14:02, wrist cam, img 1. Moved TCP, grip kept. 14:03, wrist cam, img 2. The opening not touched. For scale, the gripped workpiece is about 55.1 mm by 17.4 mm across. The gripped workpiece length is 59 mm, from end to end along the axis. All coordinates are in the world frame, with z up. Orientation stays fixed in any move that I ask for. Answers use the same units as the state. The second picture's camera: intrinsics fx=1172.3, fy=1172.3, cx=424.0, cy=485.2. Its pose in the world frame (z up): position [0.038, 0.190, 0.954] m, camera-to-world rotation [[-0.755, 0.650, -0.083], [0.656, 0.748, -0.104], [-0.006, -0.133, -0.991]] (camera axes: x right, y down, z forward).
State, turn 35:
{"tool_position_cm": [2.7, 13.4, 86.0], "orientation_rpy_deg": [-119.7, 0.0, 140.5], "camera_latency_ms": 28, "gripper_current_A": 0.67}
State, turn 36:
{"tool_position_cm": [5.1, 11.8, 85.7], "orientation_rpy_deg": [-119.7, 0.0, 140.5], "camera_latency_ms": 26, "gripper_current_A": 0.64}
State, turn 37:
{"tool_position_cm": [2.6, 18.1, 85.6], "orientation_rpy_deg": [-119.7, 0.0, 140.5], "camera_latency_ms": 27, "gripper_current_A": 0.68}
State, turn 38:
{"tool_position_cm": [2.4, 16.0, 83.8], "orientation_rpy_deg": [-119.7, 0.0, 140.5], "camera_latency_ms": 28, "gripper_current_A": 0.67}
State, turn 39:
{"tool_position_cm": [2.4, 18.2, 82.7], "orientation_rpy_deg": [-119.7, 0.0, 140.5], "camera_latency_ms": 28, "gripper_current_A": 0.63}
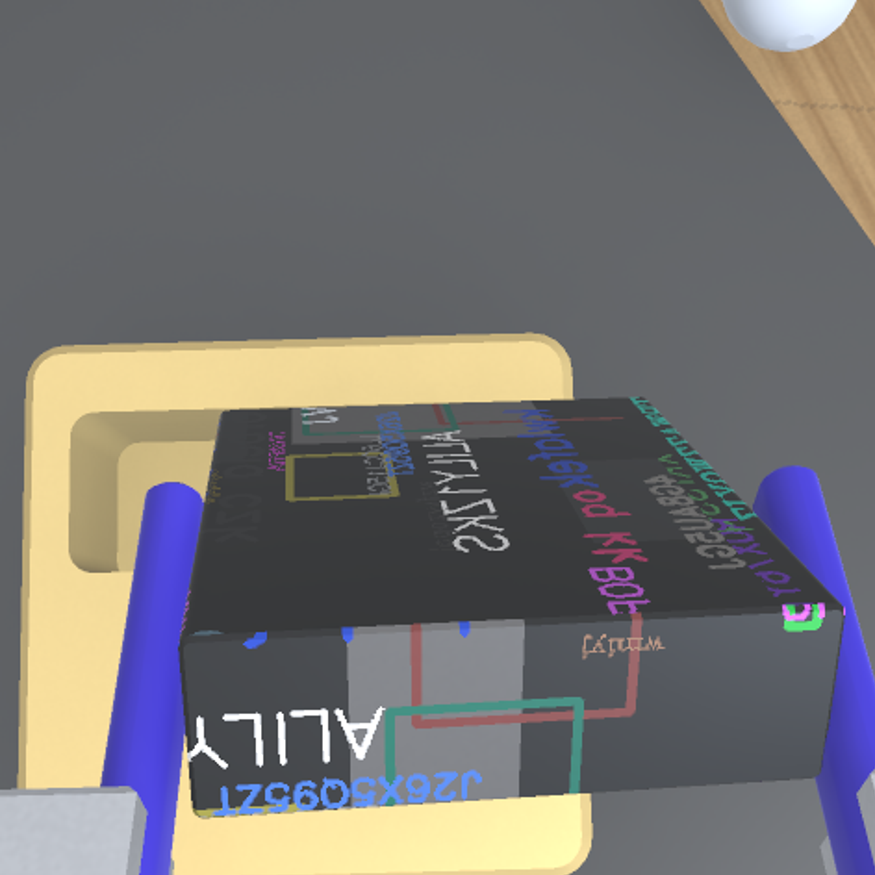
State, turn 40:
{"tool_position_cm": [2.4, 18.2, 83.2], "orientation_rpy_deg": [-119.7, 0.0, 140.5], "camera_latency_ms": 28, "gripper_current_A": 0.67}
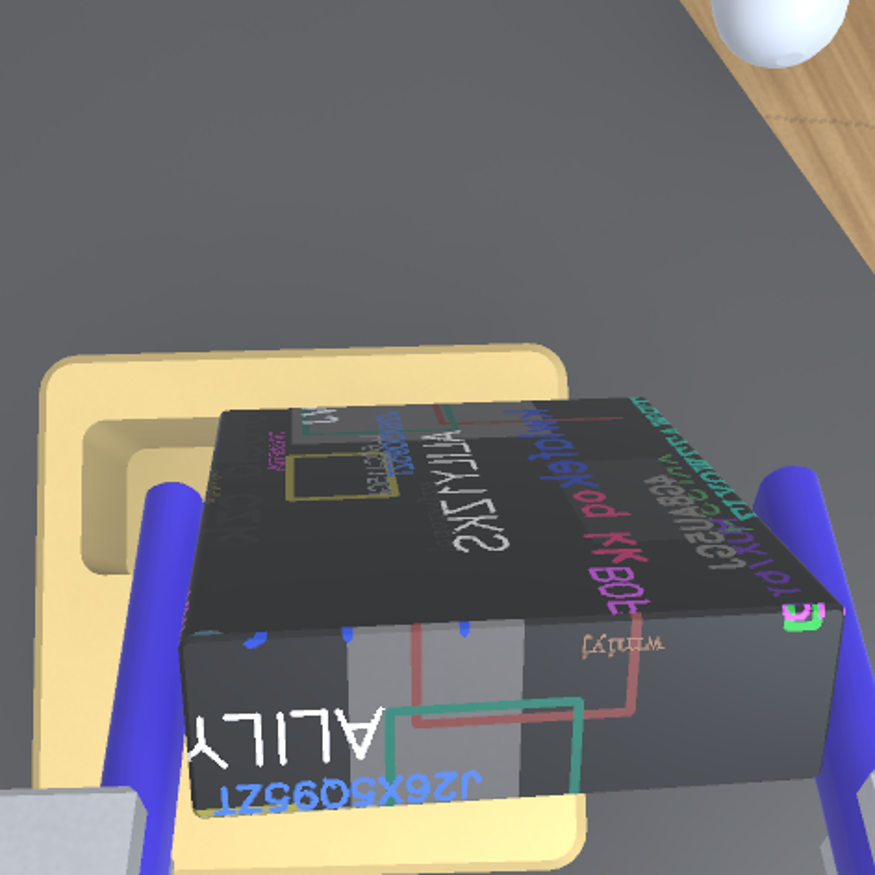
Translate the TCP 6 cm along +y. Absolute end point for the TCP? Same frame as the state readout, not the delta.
[2.4, 24.2, 83.2]
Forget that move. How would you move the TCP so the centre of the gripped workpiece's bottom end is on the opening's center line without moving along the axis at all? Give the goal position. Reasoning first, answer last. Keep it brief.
Now at [2.4, 18.2, 83.2]
Move by [1.6, -1.2, 0.0]
x: 2.4 + 1.6 = 4.0
y: 18.2 - 1.2 = 17.0
z: 83.2 + 0.0 = 83.2
=> [4.0, 17.0, 83.2]
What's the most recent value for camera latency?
28 ms
